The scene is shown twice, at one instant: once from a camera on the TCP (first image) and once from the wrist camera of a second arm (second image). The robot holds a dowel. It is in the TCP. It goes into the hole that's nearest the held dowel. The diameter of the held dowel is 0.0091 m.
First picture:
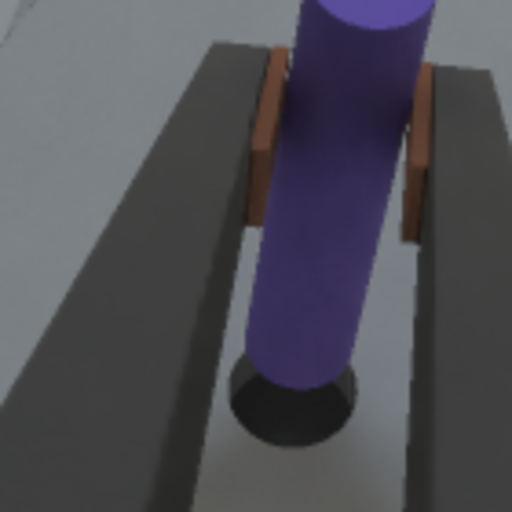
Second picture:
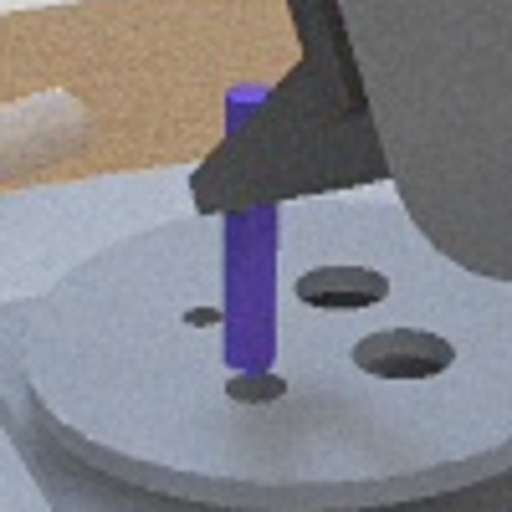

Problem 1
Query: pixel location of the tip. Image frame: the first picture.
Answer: (299, 340)
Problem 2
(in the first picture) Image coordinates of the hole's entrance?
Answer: (292, 389)
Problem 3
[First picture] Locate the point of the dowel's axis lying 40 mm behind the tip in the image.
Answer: (357, 54)
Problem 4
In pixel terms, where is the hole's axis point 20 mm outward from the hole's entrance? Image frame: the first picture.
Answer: (303, 260)
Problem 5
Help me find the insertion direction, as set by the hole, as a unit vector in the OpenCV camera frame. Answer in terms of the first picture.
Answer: [-0.10, 0.65, 0.75]
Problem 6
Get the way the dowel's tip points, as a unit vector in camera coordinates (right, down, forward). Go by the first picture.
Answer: [-0.16, 0.64, 0.75]
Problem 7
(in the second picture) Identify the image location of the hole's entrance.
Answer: (255, 386)
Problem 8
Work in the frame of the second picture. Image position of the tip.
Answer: (249, 360)
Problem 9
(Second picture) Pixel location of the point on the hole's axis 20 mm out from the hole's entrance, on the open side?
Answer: (250, 284)
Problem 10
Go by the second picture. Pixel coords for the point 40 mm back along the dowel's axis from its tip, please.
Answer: (252, 145)
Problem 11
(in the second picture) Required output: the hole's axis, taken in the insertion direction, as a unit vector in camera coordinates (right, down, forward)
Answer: [0.02, 0.79, 0.62]
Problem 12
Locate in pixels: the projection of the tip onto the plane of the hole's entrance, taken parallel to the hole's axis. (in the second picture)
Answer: (250, 381)
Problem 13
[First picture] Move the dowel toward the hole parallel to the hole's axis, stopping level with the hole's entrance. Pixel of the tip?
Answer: (297, 366)
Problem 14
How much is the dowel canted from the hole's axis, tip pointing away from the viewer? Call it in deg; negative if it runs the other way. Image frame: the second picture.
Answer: -1
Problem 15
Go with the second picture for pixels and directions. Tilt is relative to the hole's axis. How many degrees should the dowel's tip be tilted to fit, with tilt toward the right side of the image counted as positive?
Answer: 3°
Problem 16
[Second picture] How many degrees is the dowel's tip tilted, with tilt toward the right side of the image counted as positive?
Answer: -3°
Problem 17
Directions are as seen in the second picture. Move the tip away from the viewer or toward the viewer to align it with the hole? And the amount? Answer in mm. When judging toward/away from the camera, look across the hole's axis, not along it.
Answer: toward, 2.1 mm
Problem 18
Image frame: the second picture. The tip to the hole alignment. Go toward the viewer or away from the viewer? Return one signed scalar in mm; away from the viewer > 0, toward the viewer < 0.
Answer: -2.1
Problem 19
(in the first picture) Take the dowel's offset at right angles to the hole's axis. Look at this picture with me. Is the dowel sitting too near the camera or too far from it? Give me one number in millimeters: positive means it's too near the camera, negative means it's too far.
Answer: -2.2 mm
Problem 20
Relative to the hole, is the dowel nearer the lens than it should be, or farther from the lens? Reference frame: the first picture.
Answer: Farther
